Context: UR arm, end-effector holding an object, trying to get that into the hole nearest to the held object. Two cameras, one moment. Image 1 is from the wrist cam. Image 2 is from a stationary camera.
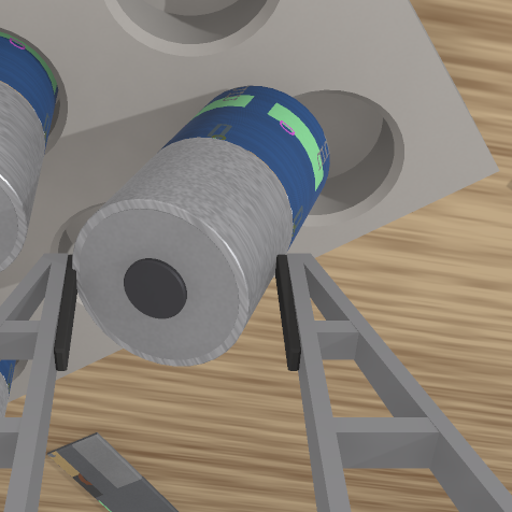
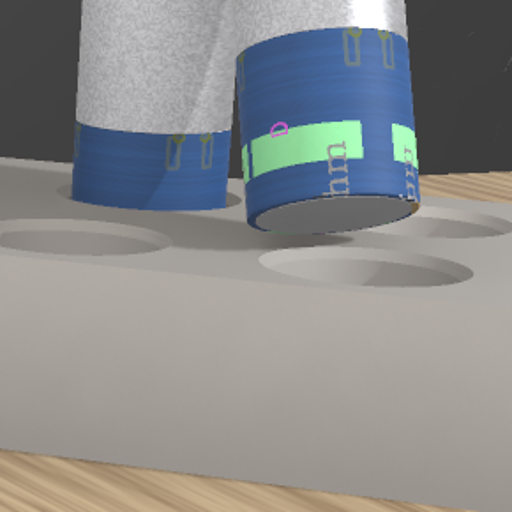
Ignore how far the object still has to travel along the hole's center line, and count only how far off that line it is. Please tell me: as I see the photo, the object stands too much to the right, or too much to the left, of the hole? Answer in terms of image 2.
Too much to the left
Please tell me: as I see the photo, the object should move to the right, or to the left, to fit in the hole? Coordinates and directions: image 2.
To the right
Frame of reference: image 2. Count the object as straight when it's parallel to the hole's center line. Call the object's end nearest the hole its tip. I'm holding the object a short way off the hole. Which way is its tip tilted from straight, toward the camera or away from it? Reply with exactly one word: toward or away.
toward
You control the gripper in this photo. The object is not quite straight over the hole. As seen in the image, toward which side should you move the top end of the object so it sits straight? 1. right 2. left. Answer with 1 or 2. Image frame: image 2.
1
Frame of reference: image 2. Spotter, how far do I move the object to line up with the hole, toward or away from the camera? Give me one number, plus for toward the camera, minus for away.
+15.7 mm
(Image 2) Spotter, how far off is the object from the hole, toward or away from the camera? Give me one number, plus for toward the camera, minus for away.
-15.7 mm
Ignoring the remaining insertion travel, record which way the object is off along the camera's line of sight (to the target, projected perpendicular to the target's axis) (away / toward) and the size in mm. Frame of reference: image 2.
Away, 15.7 mm
